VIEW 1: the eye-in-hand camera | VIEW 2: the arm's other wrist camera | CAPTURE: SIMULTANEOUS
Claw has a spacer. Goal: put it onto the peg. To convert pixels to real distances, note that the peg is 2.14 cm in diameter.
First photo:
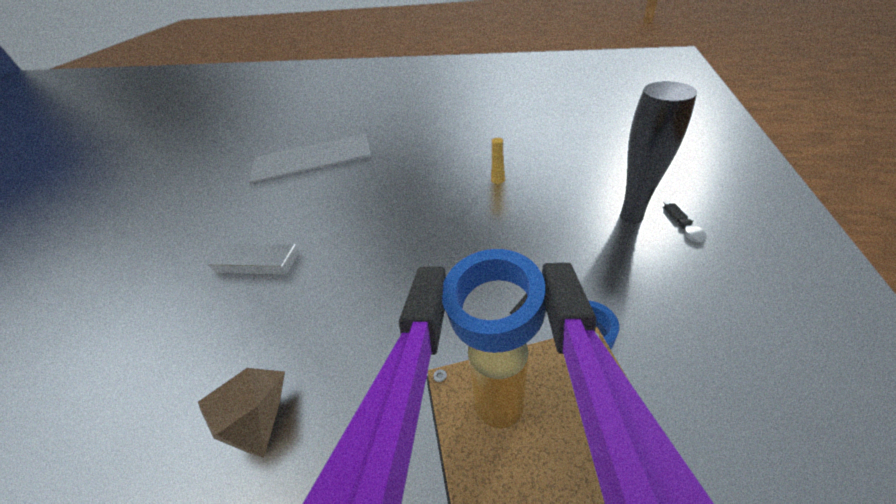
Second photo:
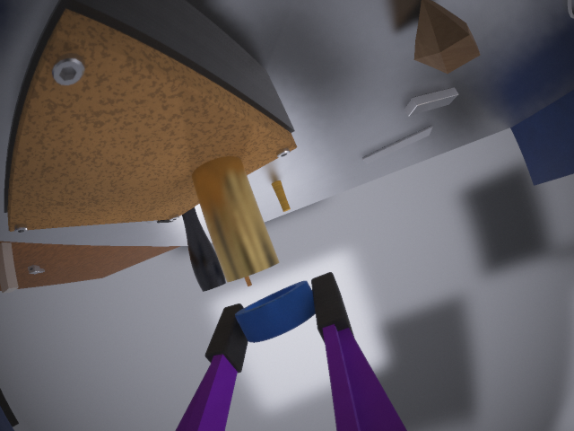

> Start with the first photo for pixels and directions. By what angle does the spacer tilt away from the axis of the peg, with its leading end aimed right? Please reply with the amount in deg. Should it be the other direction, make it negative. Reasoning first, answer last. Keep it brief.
Leading end at (496, 308)
10 mm back along its center line: (492, 291)
If it were straight, that would be at (495, 289)
The difference has a component of 3.0 px left
At about 3.06 px/mm, that's 3.0 / 3.06 = 1.0 mm
Its tail end leans asin(1.0 / 10) = 6° that way, so its leading end points right
Final answer: 6
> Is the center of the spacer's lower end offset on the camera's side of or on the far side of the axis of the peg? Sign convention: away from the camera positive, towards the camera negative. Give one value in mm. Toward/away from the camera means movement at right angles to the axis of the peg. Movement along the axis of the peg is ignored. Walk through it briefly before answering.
The first photo: leading end at (496, 308), peg at (497, 350)
The second photo: leading end at (270, 297), peg at (253, 272)
Let g be the gap along the axis, d the offset away from the first photo's camera, and s the offset to the right in the first photo
s ≈ -0.1 mm
In the first photo it looks 14.1 mm out along the axis: 0.51 g + 0.86 d = 14.1
In the second photo it looks 12.5 mm out along the axis: 1.0 g - 0.05 d - 0.02 s = 12.5
Solving: g = 12.9 mm, d = 8.7 mm
Final answer: 8.7
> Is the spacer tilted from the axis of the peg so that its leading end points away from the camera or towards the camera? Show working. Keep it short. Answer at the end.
If it were straight, the spacer would be seen about 37° from end-on
It's seen about 33° from end-on
Its tail end leans 37 - 33 = 4° towards the camera, so its leading end points away from the camera
Final answer: Away
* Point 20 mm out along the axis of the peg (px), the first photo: (496, 317)
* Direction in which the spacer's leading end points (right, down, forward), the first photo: [0.19, 0.66, 0.72]
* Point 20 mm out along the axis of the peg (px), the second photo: (272, 319)
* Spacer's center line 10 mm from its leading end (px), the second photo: (281, 318)
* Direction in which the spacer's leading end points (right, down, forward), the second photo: [-0.44, -0.88, 0.19]
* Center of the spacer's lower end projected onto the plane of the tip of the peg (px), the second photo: (259, 268)
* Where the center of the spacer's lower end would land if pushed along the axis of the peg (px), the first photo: (497, 329)
